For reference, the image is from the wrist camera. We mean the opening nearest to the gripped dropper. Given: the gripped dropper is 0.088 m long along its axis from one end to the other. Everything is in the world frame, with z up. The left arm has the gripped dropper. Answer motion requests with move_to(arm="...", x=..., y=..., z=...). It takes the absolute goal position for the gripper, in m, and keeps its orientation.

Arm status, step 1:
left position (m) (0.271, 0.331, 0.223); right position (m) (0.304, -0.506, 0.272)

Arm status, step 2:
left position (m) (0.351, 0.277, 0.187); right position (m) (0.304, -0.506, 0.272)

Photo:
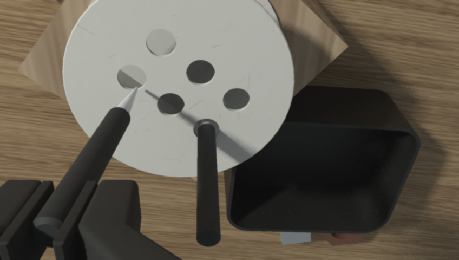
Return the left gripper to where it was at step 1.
move_to(arm="left", x=0.271, y=0.331, z=0.223)

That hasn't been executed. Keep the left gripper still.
move_to(arm="left", x=0.351, y=0.277, z=0.187)

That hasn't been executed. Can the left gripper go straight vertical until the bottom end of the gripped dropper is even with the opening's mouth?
move_to(arm="left", x=0.351, y=0.277, z=0.184)
